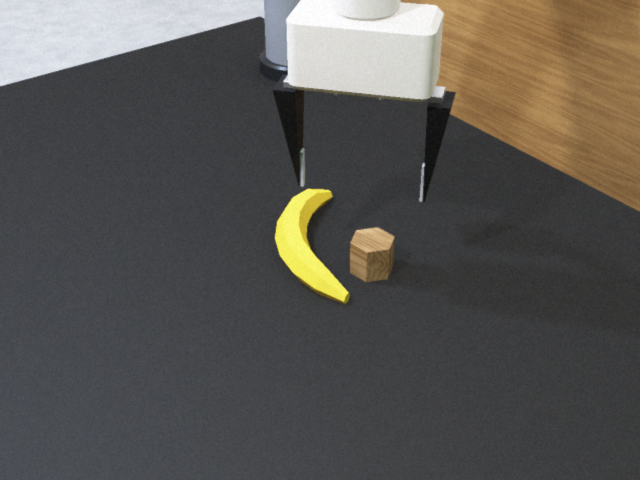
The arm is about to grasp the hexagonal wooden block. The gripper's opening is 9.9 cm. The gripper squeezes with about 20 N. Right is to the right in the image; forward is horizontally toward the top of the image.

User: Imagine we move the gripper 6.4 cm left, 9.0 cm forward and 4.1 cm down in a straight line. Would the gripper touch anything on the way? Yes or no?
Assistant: No
